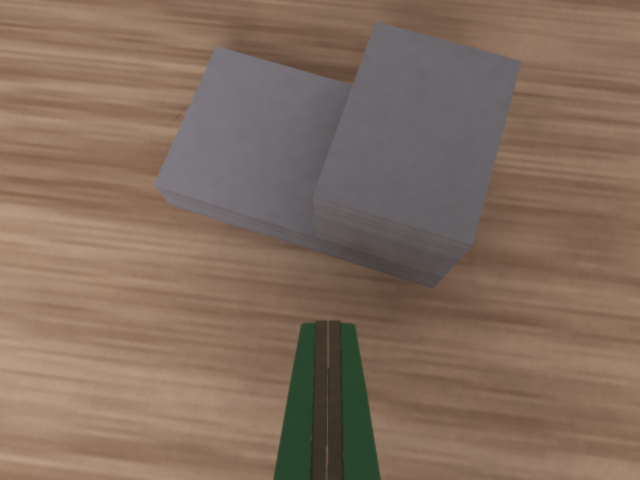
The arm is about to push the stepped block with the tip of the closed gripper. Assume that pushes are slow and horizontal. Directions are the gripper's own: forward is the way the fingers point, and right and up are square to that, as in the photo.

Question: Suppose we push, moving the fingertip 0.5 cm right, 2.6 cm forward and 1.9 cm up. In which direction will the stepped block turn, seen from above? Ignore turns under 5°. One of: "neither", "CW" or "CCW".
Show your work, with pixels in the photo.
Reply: The push goes from (327, 337) to (349, 194).
In the photo, it goes mostly up.
The center of mass is at (359, 160). Projected to the push's height, it's at (364, 122).
The push's line passes through the center of mass.
Pushing up, through the center of mass, slides it with almost no turn.
Answer: neither

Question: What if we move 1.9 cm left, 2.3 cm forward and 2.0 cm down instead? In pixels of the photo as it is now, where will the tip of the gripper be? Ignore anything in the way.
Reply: (254, 321)

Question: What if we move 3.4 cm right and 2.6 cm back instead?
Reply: (524, 455)
